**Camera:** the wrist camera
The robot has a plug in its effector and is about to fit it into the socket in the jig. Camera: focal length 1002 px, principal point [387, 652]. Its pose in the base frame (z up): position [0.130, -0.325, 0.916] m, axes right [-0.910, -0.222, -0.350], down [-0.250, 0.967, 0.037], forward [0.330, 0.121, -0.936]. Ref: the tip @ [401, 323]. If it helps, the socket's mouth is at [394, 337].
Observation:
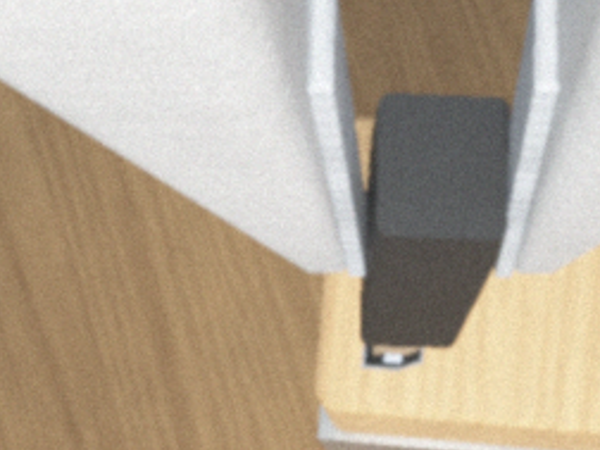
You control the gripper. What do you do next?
Tilt the plug's back end 5° to the left, pivoting on its tip. Roll it 4° clockwise, as seen from its back end. Move the plug 1.0 mm to the left. Then slide it straight in.
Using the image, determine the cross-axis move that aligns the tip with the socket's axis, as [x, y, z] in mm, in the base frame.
[1.0, 0.2, 0.3]
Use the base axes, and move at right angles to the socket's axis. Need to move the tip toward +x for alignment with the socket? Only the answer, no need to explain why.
Yes
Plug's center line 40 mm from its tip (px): [432, 208]
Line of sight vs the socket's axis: 14°
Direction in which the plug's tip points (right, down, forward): [-0.06, -0.07, 1.00]
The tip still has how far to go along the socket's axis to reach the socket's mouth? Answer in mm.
Unclear from nearly end-on: roughly 0 to 10 mm. A side view would settle it.
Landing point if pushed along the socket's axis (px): [402, 337]
